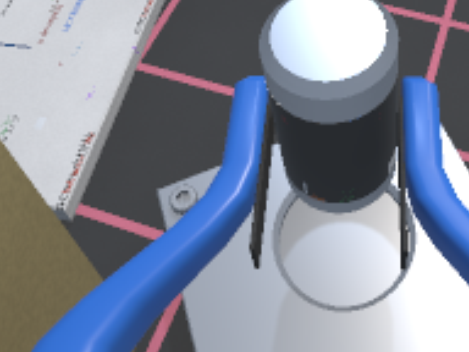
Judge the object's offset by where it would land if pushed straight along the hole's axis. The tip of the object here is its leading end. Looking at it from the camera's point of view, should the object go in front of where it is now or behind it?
front
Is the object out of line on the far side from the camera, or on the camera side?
On the far side from the camera, 5.0 mm.
